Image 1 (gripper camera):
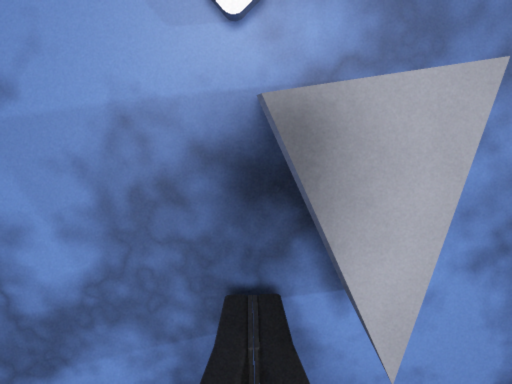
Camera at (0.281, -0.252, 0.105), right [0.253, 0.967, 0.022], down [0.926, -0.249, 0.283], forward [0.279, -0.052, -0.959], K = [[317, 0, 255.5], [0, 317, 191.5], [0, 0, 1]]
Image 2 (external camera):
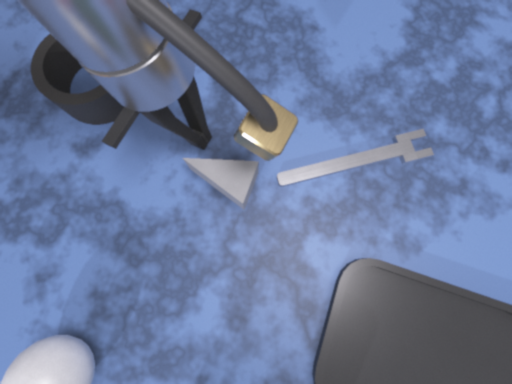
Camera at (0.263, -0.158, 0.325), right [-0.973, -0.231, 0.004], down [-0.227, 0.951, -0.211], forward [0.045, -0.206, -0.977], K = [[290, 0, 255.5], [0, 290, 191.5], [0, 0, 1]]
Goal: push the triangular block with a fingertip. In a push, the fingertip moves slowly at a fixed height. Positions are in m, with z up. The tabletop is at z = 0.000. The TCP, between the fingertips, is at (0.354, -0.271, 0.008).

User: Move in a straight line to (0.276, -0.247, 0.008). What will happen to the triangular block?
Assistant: It slides, and turns clockwise by about 20° (seen from above).

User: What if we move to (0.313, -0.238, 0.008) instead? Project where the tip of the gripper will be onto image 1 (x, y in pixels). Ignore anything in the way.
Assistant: (317, 187)
